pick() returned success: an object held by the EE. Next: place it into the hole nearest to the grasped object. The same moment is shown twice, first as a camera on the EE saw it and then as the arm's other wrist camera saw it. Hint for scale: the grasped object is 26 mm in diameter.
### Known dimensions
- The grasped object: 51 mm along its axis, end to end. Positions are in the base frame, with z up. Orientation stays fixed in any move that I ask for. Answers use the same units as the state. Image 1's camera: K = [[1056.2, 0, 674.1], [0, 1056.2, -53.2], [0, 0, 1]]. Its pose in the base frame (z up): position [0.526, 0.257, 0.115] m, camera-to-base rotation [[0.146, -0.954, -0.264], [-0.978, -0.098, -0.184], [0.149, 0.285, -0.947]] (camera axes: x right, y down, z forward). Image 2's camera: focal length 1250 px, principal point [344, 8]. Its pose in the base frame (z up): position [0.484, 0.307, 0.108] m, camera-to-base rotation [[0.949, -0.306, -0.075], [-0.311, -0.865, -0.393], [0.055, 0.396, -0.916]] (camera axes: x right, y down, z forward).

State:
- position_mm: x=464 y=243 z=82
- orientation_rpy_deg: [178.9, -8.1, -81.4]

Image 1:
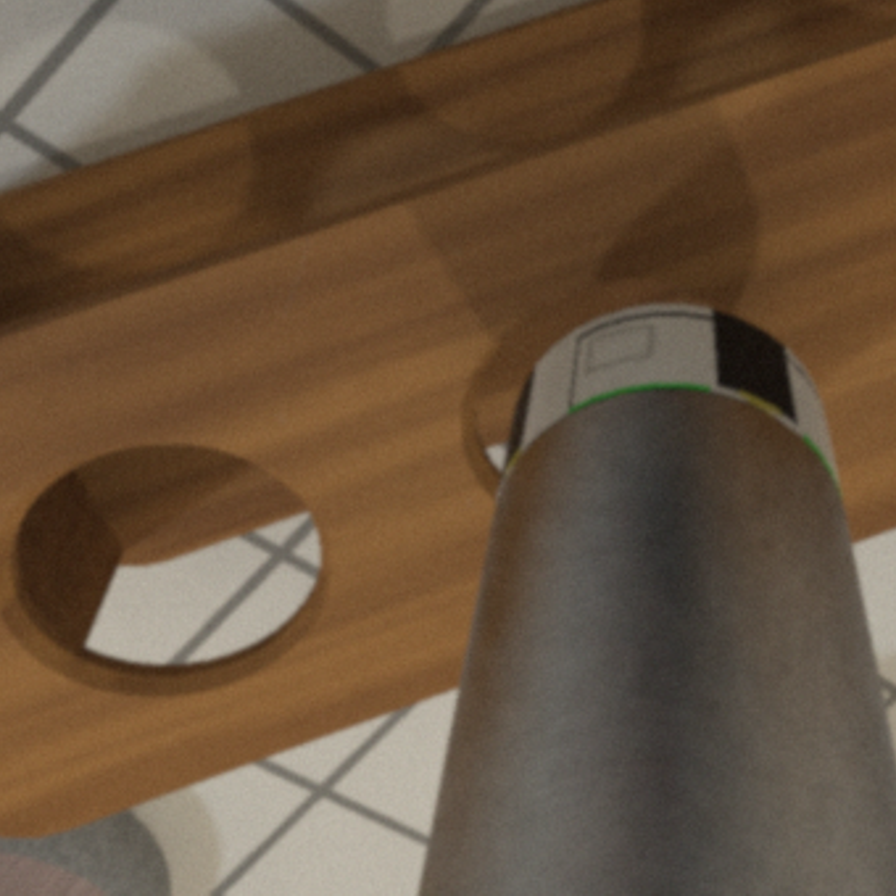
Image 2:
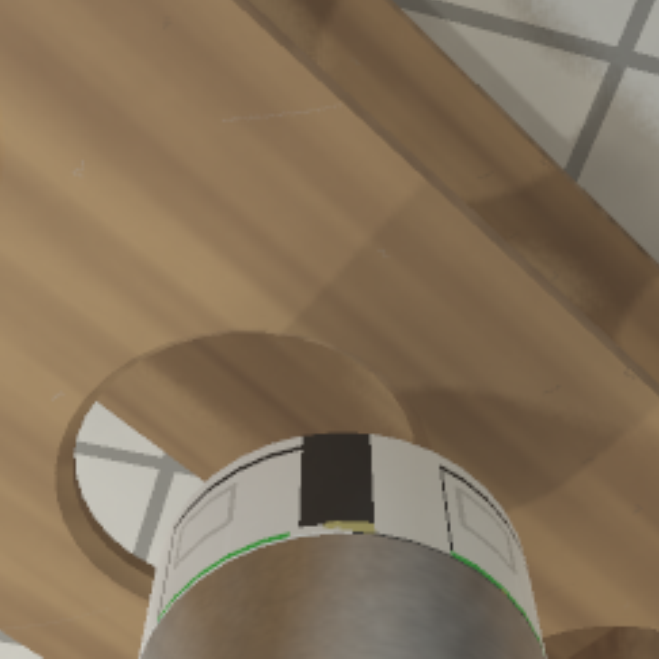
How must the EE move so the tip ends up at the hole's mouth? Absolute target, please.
x=458 y=245 z=72
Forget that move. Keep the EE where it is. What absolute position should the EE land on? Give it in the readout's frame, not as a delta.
x=464 y=243 z=82
